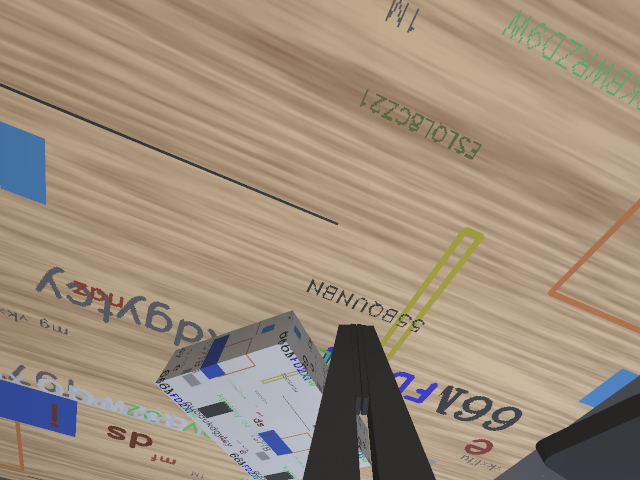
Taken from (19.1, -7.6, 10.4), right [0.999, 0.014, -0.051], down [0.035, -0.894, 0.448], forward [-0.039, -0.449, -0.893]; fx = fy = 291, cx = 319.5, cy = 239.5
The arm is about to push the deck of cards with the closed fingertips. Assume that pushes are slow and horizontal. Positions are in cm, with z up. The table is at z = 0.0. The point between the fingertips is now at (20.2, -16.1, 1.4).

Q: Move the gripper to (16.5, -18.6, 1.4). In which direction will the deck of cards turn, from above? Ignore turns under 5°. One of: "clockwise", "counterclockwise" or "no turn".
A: counterclockwise
